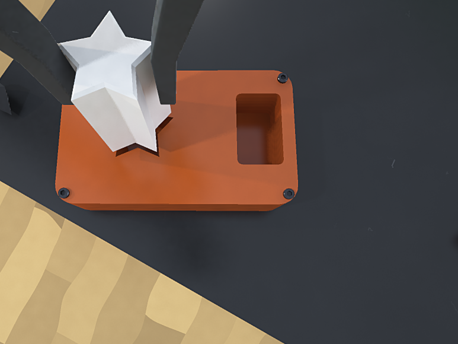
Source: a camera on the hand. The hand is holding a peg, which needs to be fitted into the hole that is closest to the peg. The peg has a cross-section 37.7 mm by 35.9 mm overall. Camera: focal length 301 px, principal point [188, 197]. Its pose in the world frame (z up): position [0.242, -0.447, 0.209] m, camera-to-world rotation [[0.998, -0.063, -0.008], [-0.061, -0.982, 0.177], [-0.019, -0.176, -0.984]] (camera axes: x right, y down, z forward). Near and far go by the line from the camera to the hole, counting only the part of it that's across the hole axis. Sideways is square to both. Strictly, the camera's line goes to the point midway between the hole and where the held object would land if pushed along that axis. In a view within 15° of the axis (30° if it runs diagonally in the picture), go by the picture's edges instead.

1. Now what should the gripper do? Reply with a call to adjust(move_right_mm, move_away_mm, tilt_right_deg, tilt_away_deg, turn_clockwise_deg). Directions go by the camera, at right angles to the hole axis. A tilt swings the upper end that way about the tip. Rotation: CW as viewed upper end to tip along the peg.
adjust(0.1, 0.2, 0, 0, 0)

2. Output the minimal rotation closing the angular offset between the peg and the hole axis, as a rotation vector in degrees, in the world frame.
[0, 0, 0]

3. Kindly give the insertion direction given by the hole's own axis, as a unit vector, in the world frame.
[0.00, 0.00, -1.00]

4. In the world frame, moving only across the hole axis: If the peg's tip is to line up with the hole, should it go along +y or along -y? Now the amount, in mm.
0.2 mm +y
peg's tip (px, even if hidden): [136, 124]
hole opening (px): [138, 128]
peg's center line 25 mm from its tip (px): [126, 101]
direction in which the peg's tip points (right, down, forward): [0.02, 0.18, 0.98]
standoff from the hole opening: 6.1 mm
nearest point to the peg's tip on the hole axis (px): [136, 123]
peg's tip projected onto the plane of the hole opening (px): [138, 128]
